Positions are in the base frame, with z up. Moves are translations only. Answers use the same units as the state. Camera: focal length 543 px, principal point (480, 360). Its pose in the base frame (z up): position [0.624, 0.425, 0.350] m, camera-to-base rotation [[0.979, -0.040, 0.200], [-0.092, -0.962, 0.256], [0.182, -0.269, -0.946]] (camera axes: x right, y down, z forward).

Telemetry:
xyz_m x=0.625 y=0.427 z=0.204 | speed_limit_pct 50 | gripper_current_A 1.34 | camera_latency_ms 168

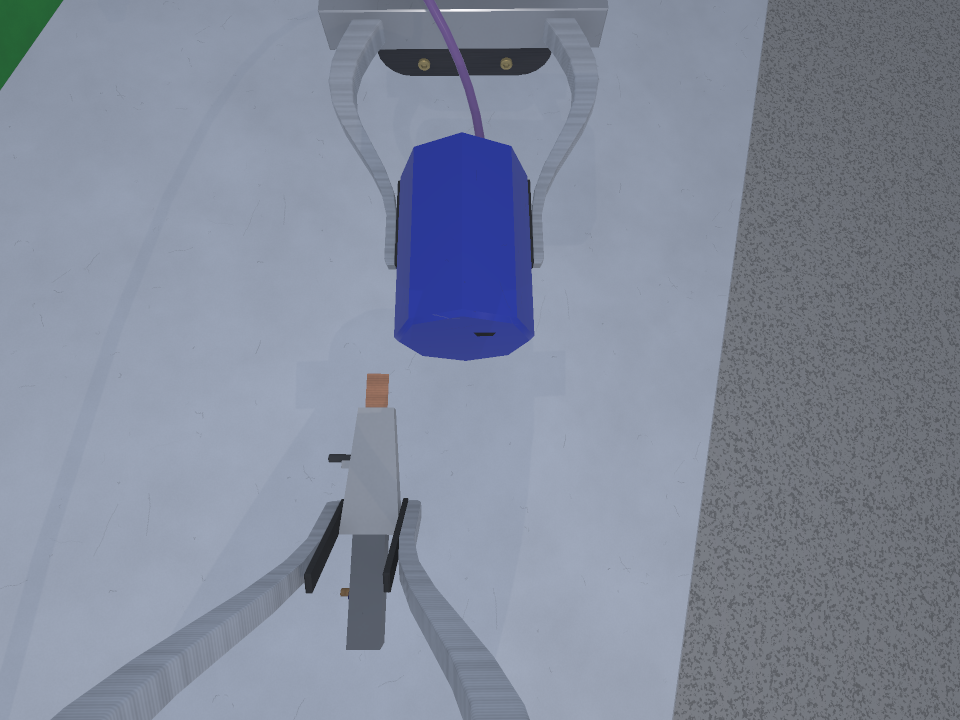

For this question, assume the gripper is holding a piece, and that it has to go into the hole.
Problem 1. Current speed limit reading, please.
50%
